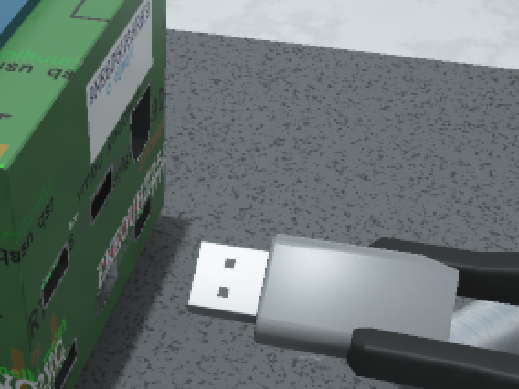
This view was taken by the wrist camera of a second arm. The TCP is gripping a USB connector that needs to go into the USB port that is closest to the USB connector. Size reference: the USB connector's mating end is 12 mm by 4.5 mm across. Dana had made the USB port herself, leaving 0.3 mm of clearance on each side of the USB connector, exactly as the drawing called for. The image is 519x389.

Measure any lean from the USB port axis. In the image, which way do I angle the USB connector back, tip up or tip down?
Tip up
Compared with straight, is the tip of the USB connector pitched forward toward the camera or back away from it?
The tip is pitched forward toward the camera.
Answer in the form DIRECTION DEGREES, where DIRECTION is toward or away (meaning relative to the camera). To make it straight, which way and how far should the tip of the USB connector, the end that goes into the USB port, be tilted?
away 5.1
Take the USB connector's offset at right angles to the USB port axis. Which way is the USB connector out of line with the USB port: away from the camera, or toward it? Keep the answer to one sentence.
It is out of line toward the camera.
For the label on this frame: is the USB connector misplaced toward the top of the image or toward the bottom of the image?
Top
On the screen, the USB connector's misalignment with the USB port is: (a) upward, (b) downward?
(a) upward
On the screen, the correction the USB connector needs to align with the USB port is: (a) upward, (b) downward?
(b) downward
